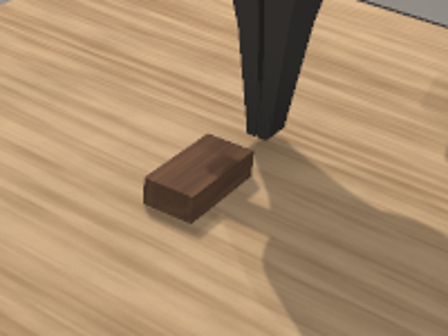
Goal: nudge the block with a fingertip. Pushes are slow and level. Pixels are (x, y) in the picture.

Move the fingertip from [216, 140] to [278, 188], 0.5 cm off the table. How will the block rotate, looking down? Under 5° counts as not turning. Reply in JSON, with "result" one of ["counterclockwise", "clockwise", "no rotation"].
{"result": "clockwise"}
